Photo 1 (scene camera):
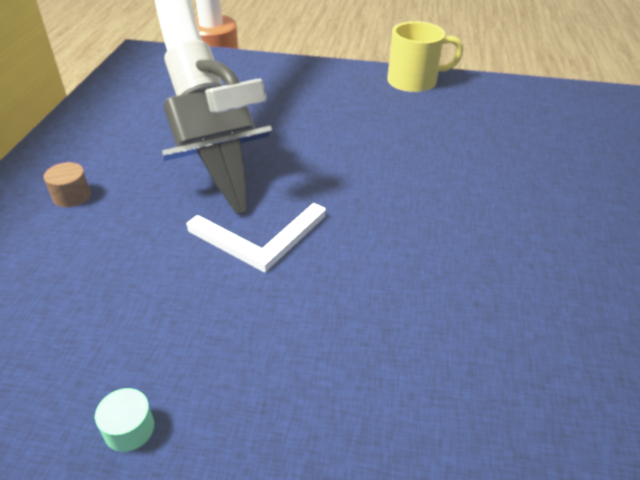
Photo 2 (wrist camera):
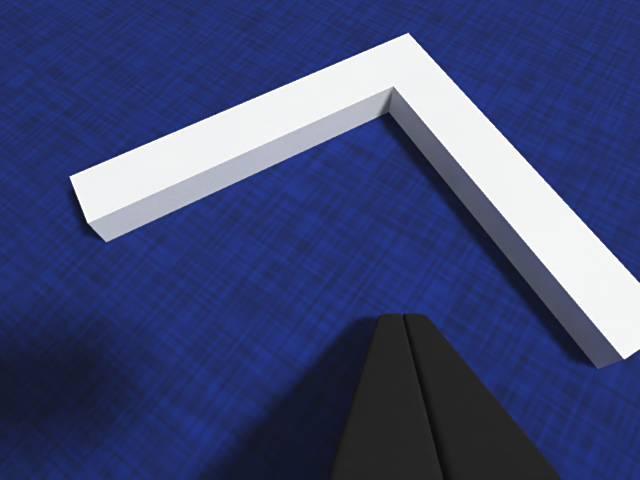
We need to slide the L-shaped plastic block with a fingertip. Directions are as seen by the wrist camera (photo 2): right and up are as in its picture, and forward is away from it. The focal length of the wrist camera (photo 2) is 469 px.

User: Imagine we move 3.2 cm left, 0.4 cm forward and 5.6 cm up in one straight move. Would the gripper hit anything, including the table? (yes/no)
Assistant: no

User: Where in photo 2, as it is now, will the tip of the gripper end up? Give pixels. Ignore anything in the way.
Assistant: (269, 93)
